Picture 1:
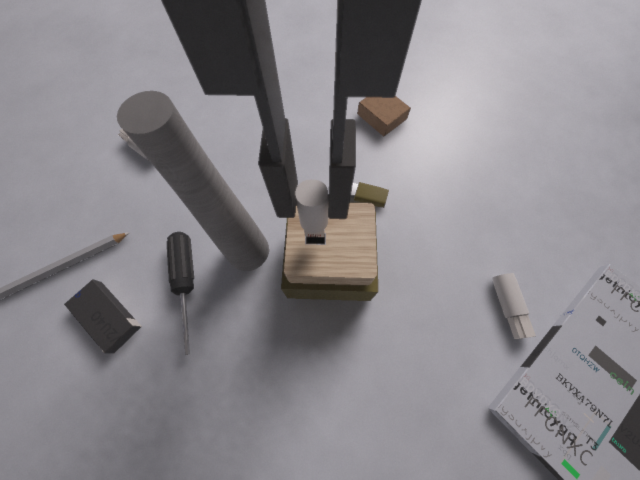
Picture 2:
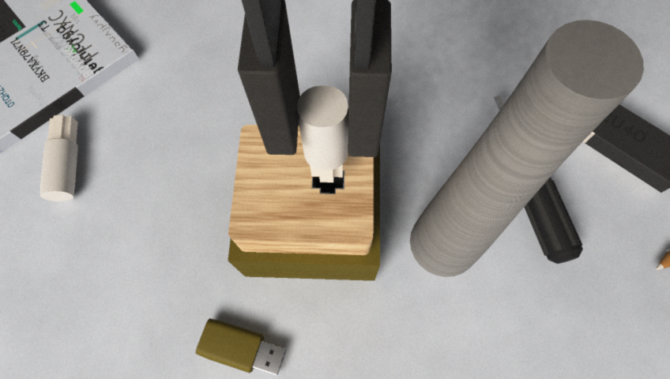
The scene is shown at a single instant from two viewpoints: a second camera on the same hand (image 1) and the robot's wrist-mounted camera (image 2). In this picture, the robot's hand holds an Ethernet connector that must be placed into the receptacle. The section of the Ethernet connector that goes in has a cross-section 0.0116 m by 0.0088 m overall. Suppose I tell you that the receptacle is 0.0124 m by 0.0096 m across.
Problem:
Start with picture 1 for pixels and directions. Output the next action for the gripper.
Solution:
It's lined up and straight, so guide it straight in.
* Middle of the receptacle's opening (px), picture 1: (315, 238)
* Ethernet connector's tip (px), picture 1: (314, 231)
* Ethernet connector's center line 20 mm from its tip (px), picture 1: (313, 217)
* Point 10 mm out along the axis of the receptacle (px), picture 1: (315, 232)
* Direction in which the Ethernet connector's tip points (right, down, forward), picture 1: [0.02, 0.36, 0.93]
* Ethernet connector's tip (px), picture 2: (327, 169)
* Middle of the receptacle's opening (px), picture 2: (328, 179)
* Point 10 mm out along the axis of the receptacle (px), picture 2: (327, 169)
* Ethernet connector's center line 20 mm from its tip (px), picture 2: (325, 145)
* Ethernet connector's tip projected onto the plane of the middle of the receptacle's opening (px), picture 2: (328, 179)
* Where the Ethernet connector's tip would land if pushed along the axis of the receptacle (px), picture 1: (315, 238)
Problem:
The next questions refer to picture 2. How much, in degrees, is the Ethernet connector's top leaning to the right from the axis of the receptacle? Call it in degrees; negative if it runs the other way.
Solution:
0
